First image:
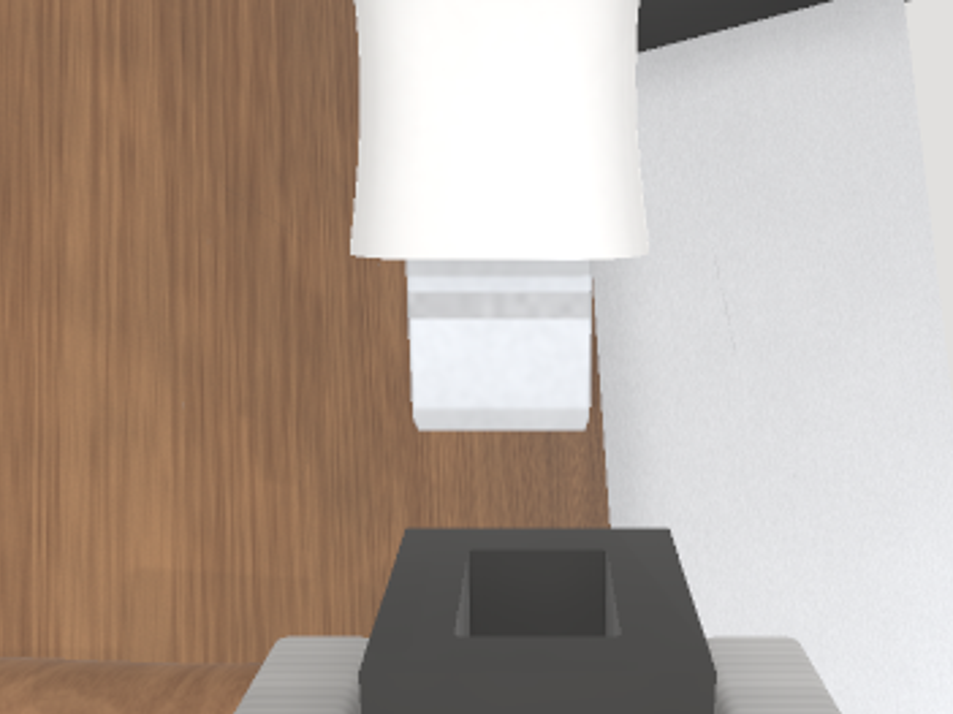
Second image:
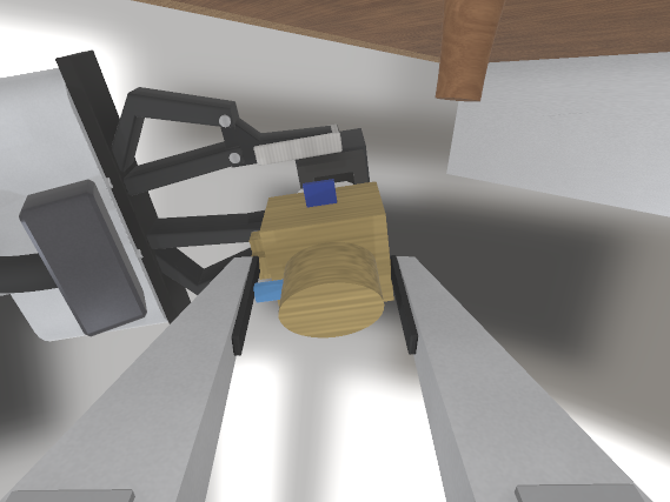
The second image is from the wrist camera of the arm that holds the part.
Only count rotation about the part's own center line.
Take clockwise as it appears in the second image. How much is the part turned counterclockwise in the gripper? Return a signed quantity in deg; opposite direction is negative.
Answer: +9
